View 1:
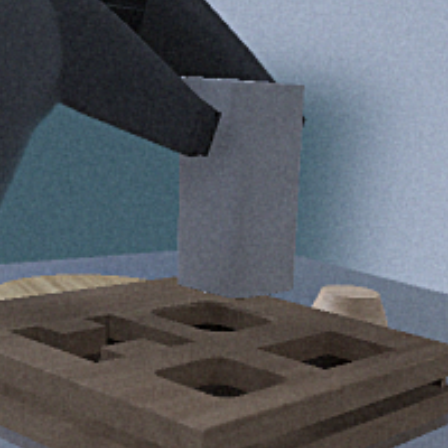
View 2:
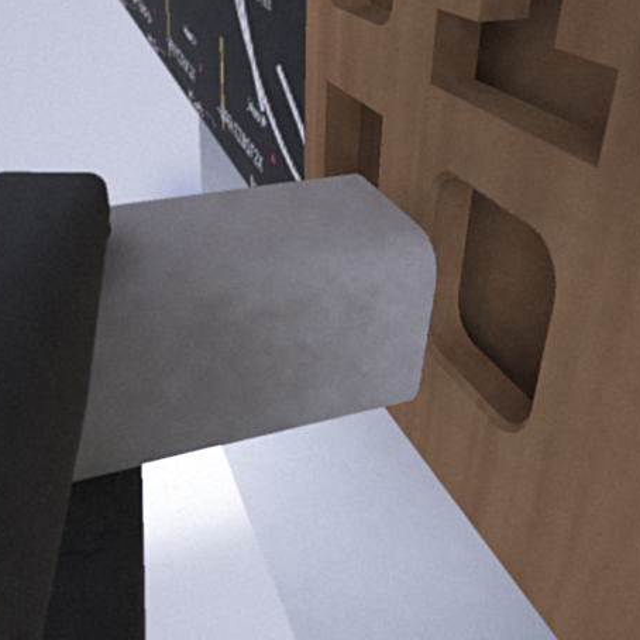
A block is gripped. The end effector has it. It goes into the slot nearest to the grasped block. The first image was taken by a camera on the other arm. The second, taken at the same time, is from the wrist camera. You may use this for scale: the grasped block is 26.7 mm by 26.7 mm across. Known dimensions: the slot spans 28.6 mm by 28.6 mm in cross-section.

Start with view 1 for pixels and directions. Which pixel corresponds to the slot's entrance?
(214, 315)

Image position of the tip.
(235, 286)

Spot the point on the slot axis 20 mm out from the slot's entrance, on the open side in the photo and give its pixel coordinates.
(218, 248)

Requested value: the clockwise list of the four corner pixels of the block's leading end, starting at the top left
(170, 283), (235, 273), (300, 289), (236, 300)

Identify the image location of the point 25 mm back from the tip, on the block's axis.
(238, 198)

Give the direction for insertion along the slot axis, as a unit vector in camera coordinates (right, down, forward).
[-0.09, 0.93, 0.35]

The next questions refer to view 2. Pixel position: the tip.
(380, 285)

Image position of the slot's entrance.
(474, 299)

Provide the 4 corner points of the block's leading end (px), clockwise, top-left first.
(348, 162), (443, 245), (415, 415), (336, 314)

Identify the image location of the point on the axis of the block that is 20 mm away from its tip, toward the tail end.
(247, 309)

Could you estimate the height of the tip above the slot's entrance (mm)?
10.5

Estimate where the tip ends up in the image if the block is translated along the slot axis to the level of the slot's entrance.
(445, 273)

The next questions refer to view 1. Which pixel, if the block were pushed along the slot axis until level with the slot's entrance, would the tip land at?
(233, 321)

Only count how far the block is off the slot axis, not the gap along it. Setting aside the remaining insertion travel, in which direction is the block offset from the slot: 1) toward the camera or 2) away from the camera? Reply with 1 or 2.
1

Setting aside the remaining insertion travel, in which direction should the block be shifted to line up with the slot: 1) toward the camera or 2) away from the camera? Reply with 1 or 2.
2

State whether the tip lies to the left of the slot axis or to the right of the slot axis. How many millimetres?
5.6 mm right

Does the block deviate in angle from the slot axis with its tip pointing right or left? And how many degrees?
1.7° right

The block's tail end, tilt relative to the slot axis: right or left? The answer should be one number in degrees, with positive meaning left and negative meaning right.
1.7

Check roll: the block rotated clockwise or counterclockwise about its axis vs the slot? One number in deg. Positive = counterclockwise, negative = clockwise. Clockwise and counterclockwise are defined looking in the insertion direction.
-2.3

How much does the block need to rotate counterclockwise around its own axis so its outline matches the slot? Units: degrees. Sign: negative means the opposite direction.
2.3
